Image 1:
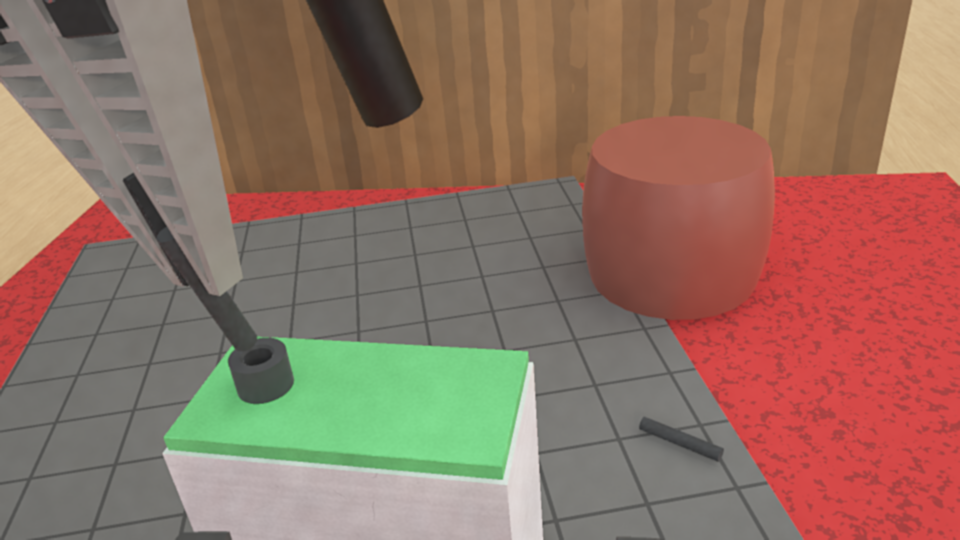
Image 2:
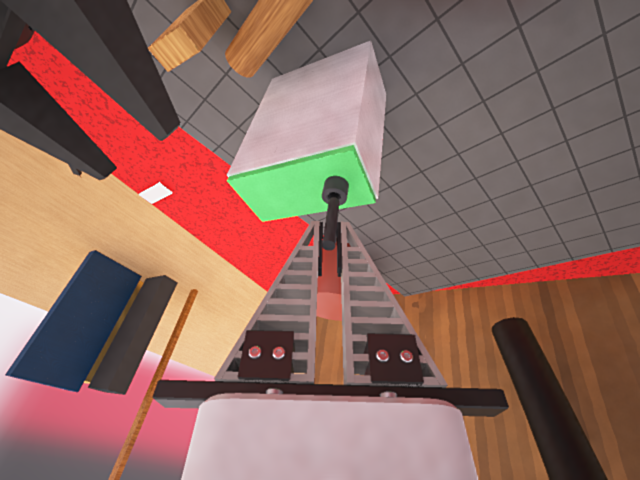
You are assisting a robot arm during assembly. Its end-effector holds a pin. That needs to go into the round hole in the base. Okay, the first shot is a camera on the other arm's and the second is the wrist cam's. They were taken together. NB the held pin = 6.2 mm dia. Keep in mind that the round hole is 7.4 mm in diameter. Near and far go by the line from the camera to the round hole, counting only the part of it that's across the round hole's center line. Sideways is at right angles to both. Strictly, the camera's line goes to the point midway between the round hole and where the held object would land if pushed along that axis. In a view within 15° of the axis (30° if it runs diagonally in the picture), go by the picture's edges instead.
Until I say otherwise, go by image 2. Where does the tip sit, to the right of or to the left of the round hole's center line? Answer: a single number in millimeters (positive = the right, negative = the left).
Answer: 0.3
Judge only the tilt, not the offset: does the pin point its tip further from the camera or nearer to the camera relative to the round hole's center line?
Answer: further
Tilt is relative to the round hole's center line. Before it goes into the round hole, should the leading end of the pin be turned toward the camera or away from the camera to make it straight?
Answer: toward
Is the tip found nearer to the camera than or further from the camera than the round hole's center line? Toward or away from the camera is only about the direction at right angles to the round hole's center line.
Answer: nearer
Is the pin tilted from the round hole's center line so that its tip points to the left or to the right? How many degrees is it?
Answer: 2 deg left
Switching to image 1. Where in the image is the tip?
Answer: [245, 342]
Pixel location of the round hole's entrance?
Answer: [257, 354]
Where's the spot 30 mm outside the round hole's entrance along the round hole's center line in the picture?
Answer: [227, 251]
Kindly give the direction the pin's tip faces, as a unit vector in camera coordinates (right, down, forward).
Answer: [0.26, 0.72, 0.64]
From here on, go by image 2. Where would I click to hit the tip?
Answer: [333, 202]
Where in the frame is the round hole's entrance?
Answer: [334, 197]
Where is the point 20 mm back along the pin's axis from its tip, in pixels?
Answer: [331, 224]
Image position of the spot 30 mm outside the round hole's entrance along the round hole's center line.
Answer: [326, 241]
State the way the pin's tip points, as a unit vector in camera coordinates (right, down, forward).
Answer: [0.10, -0.65, 0.75]
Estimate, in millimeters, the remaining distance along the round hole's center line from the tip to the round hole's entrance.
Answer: 5.0 mm
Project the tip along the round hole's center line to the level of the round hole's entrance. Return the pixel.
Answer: [335, 195]
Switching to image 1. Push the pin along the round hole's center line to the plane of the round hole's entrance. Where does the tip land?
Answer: [250, 358]
